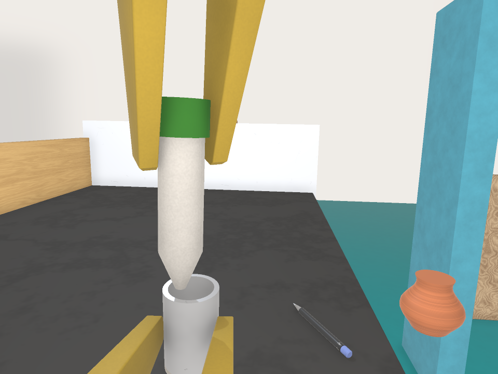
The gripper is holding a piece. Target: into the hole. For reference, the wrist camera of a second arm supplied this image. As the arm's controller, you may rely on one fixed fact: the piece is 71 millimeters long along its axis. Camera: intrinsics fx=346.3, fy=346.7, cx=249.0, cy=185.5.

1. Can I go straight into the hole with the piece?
No. Swing the piece's tail end 2 degrees to the near side, pivoting on its tip. Shift the piece 4 mm right and 2 mm to the far side. Then guide it straight in.

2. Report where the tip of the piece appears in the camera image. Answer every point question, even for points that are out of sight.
[180, 287]

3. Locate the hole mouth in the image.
[191, 287]

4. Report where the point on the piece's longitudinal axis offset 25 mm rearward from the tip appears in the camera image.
[180, 225]

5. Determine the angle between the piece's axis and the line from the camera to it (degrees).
63

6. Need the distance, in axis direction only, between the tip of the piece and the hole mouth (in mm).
1

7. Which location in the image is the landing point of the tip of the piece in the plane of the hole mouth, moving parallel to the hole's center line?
[180, 290]

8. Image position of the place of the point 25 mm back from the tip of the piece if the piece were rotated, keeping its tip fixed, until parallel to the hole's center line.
[179, 226]
